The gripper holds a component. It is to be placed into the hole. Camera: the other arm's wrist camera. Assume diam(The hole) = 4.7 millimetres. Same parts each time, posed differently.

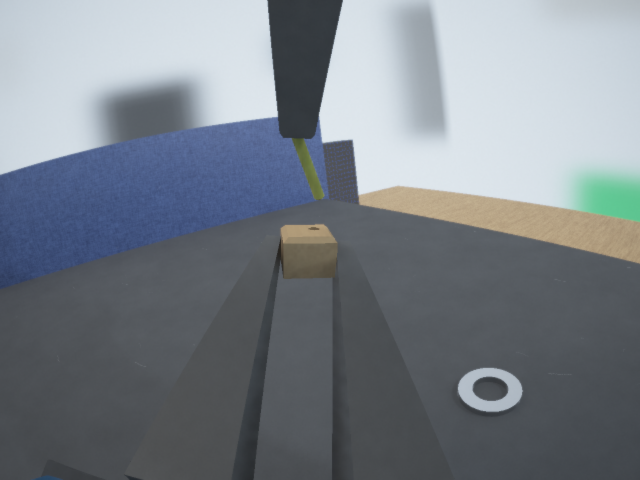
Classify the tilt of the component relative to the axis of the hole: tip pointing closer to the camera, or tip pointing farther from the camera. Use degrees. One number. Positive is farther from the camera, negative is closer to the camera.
+15

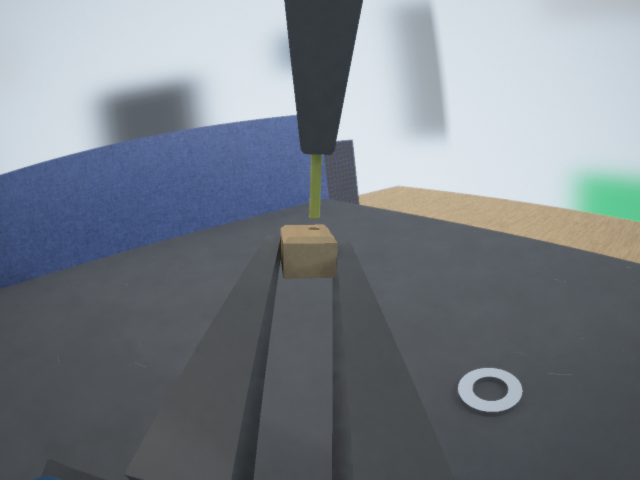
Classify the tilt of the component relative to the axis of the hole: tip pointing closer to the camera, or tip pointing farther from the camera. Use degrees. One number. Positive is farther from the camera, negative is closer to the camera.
0

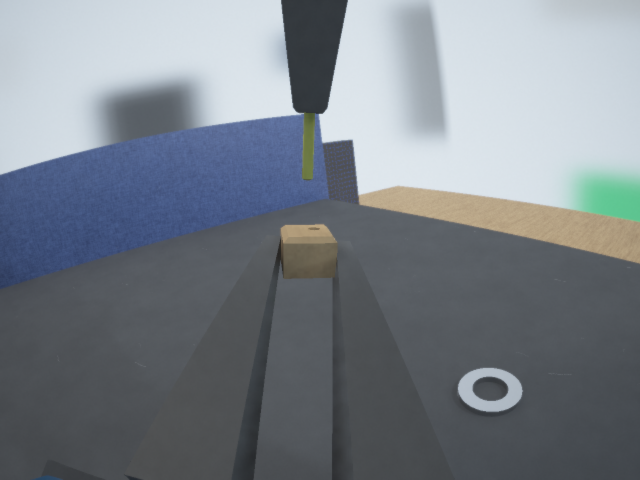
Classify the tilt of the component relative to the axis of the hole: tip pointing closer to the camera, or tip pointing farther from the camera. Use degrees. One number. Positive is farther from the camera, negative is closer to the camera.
+2

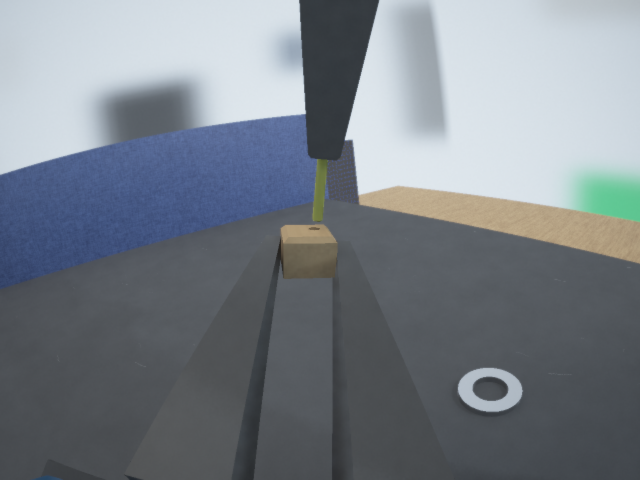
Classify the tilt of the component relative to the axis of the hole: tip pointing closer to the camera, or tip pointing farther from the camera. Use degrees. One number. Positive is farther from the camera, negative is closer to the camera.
0
